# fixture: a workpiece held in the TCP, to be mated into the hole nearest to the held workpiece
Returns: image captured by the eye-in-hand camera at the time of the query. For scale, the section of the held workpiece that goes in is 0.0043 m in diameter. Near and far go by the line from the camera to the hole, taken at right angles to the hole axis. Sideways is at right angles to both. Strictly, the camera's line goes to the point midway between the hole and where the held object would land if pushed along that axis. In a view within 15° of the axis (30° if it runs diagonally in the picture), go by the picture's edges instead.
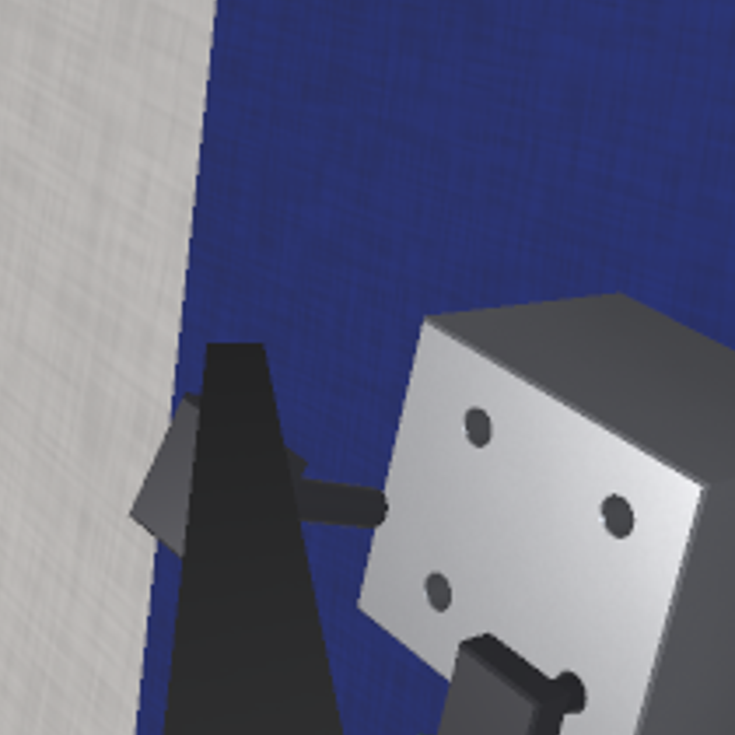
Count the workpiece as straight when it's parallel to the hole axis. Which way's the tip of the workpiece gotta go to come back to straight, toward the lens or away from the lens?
Toward

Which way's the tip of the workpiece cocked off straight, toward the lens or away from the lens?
Away

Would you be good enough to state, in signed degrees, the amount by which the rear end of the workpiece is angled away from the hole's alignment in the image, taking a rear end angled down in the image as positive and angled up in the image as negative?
-11°

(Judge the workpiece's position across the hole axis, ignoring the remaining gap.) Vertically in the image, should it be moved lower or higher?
Lower
